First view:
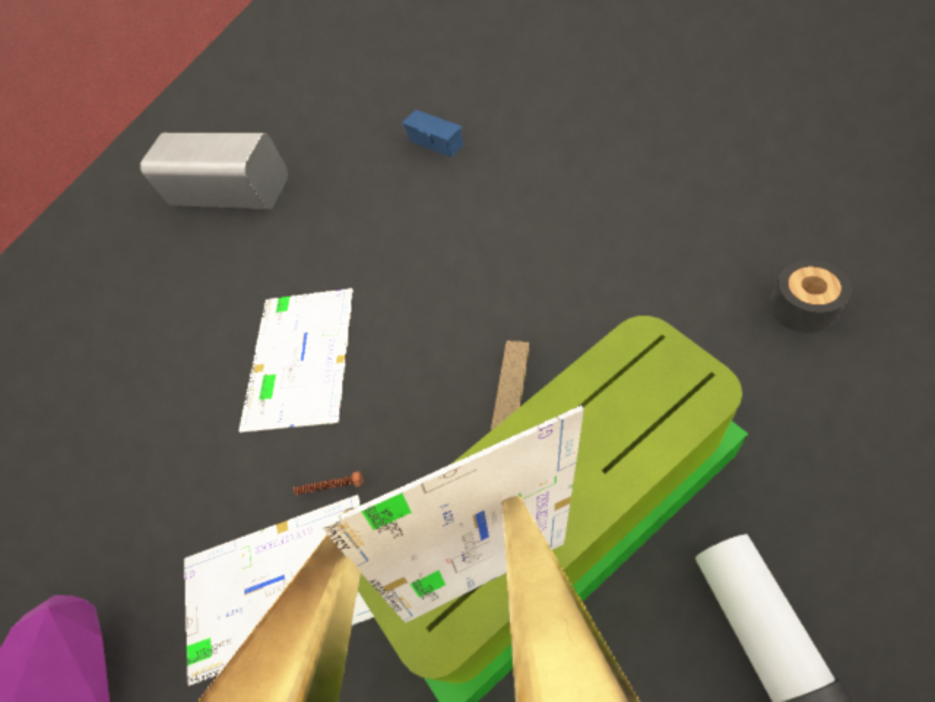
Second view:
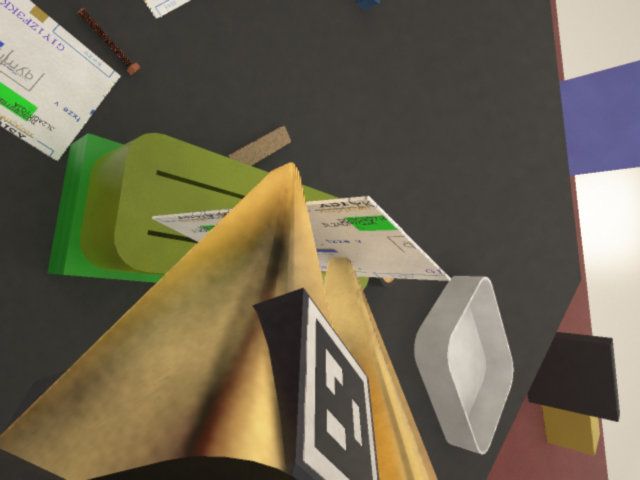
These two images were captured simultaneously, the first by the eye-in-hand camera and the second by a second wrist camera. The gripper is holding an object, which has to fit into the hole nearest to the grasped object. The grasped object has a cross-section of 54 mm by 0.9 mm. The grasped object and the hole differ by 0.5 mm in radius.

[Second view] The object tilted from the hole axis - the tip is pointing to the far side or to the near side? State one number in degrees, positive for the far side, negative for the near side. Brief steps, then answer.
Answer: If it were straight, the object would be seen about 31° from end-on
It's seen about 37° from end-on
Its back end leans 37 - 31 = 6° to the far side, so its tip points to the near side
Final answer: -6
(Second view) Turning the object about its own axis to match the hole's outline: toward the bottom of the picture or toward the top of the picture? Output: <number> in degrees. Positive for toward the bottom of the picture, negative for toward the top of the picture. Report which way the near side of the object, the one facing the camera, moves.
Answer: 14
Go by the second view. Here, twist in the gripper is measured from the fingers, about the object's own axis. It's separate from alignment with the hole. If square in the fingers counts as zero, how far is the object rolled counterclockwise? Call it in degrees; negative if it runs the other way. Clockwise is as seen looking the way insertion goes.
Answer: 22
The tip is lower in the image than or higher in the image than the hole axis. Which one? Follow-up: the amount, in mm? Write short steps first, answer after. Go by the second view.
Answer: Tip at [211, 247], hole at [213, 243]
Gap along the axis ≈ 5.7 mm
Pushed straight in, it lands at [203, 247]
Its miss has a component of 3.2 px toward the bottom of the picture
Scale that way ≈ 2.45 px/mm
Offset = 3.2 / 2.45 = 1.3 mm
Final answer: Lower, 1.3 mm
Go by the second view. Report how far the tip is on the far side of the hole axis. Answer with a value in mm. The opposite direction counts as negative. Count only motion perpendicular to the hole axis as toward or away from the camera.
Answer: -4.6
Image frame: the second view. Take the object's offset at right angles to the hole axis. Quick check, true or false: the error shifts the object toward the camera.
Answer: True
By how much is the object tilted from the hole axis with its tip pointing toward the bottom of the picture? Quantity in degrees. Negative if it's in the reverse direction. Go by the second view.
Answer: -1
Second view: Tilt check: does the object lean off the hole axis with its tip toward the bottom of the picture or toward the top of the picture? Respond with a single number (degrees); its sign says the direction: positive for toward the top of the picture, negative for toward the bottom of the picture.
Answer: 1
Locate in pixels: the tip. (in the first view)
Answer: [486, 581]
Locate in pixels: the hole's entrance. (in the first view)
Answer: [494, 569]
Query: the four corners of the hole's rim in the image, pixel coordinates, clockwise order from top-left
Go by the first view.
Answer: [426, 626], [554, 511], [558, 516], [430, 631]
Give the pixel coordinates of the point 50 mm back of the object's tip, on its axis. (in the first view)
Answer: [472, 527]
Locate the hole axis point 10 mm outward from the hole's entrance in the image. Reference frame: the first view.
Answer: [490, 563]
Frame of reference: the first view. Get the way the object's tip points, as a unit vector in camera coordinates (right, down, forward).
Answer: [0.09, 0.58, 0.81]
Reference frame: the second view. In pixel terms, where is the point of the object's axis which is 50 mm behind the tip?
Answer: [310, 246]
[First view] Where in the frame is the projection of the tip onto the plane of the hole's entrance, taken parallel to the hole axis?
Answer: [488, 584]
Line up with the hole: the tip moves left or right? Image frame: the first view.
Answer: Right
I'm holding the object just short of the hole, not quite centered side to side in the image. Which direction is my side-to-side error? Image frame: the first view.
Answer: Leftward.
